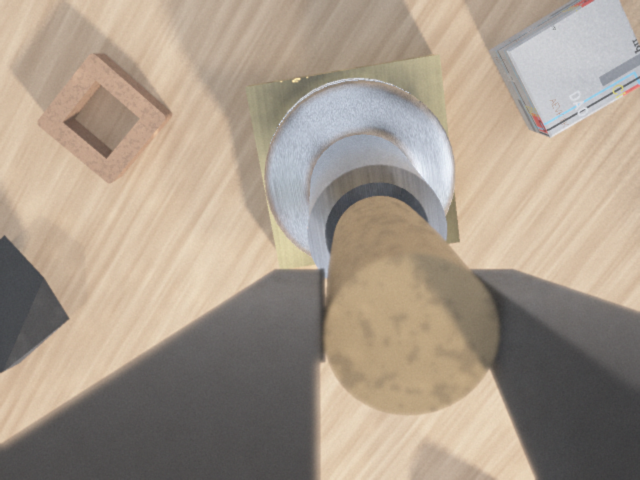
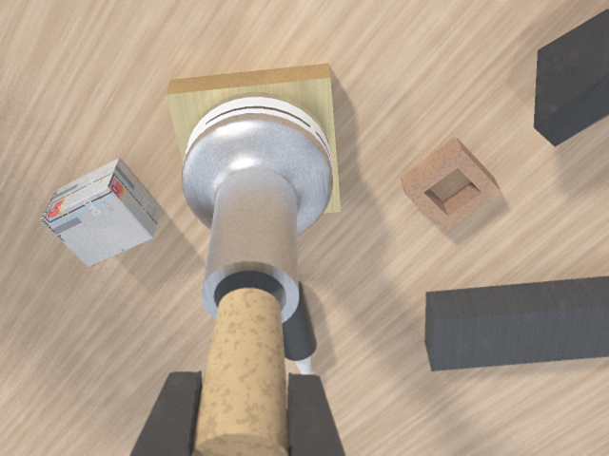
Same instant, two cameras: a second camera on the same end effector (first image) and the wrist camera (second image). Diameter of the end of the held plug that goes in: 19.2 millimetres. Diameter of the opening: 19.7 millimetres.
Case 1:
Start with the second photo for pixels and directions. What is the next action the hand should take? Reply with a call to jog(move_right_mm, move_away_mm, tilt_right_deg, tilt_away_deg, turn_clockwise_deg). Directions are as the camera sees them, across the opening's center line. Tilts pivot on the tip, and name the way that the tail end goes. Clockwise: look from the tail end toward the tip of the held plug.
jog(0.0, 0.0, 0, -1, 0)
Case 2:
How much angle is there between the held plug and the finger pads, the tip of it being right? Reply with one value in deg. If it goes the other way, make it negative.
0
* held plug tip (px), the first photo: (379, 240)
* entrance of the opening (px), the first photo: (377, 233)
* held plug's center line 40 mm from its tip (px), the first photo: (407, 326)
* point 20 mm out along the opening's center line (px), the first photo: (387, 267)
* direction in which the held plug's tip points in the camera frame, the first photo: [0.00, -0.26, 0.97]
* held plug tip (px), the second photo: (249, 310)
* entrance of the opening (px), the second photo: (250, 297)
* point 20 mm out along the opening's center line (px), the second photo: (246, 355)
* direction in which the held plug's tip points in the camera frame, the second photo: [-0.02, -0.63, 0.78]
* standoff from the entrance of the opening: 5 mm
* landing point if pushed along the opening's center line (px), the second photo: (250, 297)
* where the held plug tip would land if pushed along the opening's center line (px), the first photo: (376, 233)
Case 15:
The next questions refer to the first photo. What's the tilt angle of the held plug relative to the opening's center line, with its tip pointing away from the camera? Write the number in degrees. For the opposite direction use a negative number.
+1
